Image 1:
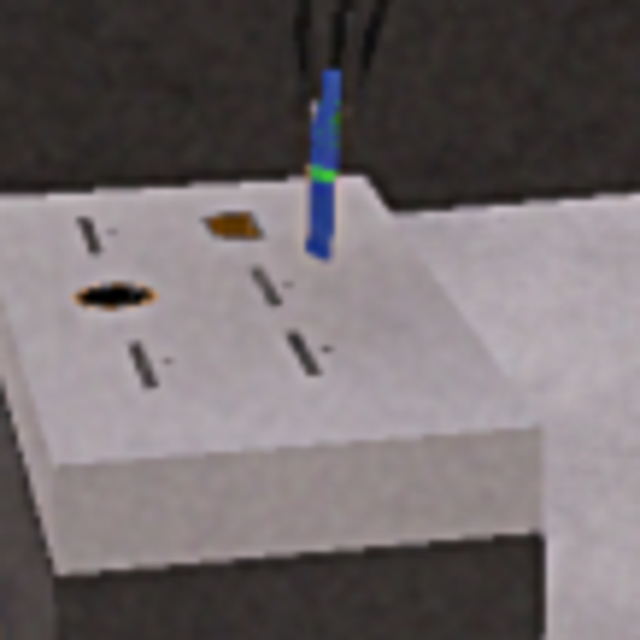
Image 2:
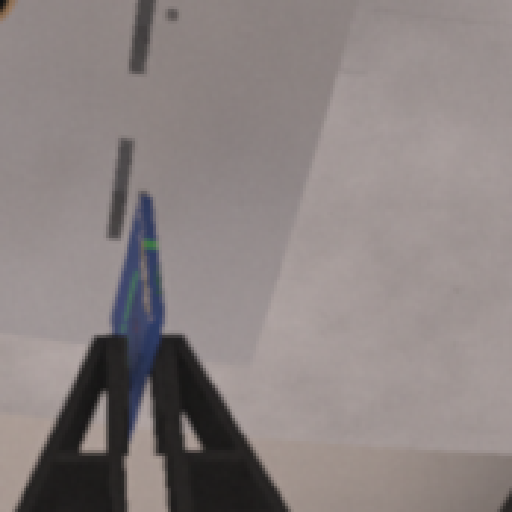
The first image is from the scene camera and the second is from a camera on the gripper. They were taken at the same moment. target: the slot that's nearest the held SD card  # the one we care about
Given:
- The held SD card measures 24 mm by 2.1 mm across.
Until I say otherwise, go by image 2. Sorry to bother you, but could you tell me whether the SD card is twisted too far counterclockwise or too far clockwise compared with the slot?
Clockwise
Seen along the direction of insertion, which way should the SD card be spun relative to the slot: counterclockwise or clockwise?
It should be spun counterclockwise.
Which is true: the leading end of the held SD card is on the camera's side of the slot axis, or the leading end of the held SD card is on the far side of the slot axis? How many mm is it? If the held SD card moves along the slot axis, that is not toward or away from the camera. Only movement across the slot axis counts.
Camera's side, 1.6 mm
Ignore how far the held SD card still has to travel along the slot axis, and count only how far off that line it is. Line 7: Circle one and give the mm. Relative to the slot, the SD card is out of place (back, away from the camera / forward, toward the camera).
Forward, toward the camera, 1.6 mm
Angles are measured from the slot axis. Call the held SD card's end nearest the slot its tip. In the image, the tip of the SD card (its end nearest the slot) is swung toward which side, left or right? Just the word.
left
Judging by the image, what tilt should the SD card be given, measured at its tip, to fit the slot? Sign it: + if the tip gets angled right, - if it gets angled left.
6°
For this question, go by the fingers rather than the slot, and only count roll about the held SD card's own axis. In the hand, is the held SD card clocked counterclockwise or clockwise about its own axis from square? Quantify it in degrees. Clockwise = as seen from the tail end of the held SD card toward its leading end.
Clockwise, 10°
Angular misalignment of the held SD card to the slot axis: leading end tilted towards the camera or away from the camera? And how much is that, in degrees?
Away, 14°
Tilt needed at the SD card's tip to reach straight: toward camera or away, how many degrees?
Toward, 14°
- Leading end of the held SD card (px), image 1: [318, 256]
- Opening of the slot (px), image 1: [302, 353]
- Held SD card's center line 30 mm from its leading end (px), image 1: [326, 81]
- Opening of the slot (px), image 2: [120, 191]
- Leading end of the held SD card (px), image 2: [130, 257]
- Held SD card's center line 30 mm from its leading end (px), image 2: [139, 376]
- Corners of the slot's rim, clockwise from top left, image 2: [119, 138], [135, 140], [120, 240], [106, 238]
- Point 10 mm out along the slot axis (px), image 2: [114, 232]
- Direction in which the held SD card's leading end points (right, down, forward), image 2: [0.00, -0.50, 0.87]
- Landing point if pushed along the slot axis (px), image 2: [139, 187]
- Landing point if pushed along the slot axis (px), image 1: [319, 349]
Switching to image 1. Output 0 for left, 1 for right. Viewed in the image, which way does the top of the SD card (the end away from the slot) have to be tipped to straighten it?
0
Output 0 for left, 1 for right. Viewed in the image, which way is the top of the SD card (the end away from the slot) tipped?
1
